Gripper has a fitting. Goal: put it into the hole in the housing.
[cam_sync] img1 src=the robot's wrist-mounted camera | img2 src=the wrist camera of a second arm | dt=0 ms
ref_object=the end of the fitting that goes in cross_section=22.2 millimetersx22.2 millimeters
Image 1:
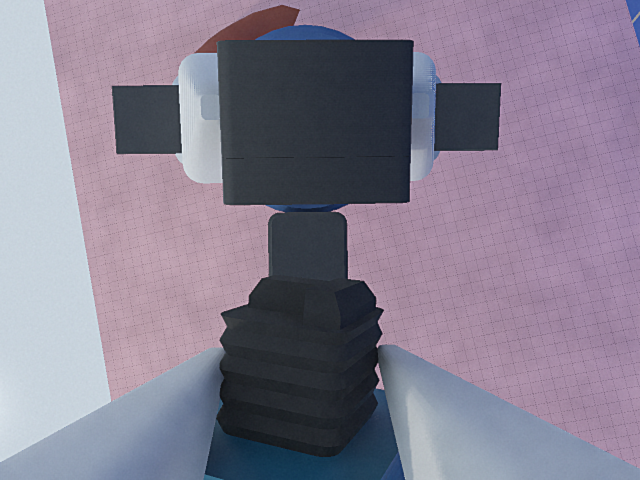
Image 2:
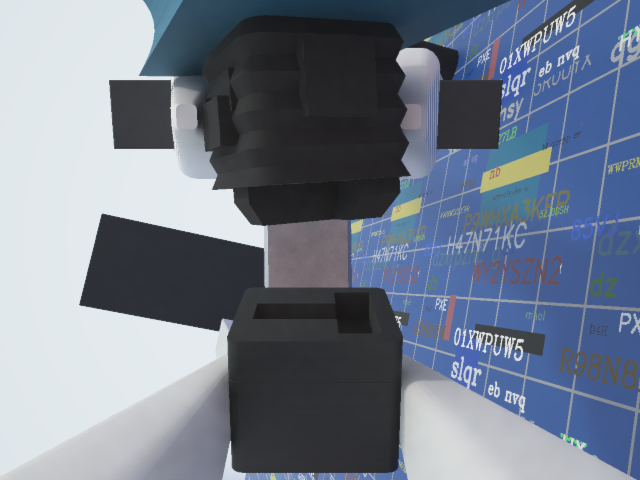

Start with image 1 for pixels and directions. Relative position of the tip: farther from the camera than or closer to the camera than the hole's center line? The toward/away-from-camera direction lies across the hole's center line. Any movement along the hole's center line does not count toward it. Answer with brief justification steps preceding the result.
Tip at (308, 281), hole at (314, 192)
Gap along the axis ≈ 18.9 mm
Pushed straight in, it lands at (307, 186)
Its miss has a component of 5.6 px farther from the camera
Scale that way ≈ 0.65 px/mm
Offset = 5.6 / 0.65 = 8.6 mm
Answer: farther

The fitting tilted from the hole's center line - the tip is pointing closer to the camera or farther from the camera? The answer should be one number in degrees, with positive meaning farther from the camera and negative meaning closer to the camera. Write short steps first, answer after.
Tip at (308, 281)
30 mm back along its center line: (300, 427)
If it were straight, that would be at (309, 418)
The difference has a component of 9.8 px closer to the camera
At about 2.53 px/mm, that's 9.8 / 2.53 = 3.9 mm
Its tail end leans asin(3.9 / 30) = 7° that way, so its tip points farther from the camera
Answer: +7

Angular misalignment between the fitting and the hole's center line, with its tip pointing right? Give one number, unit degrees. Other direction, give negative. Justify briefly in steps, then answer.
Tip at (308, 281)
30 mm back along its center line: (300, 427)
If it were straight, that would be at (309, 418)
The difference has a component of 9.5 px left
At about 4.84 px/mm, that's 9.5 / 4.84 = 2.0 mm
Its tail end leans asin(2.0 / 30) = 4° that way, so its tip points right
Answer: +4

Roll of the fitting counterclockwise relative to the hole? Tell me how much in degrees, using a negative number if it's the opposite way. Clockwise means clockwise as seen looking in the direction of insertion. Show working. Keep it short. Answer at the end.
Across its tip, its midline runs from (268, 276) to (350, 286)
Matched to the hole, that would run from (264, 278) to (352, 283)
So it's rolled about 24° counterclockwise
Answer: +24

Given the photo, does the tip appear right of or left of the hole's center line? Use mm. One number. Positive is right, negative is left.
-1.3

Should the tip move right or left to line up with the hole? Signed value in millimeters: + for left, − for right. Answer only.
-1.3
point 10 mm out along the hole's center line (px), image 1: (315, 247)
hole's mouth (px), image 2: (315, 310)
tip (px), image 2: (307, 220)
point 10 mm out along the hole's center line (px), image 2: (315, 259)
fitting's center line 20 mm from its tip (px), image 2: (299, 97)
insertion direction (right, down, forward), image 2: [0.00, 0.98, 0.21]
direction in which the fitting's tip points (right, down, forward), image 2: [0.07, 0.99, 0.09]
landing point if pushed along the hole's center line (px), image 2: (308, 328)

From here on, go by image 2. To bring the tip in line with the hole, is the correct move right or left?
right

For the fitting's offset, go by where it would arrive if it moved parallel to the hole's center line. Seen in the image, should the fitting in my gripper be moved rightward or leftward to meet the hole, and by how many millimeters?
Rightward, 1.2 mm
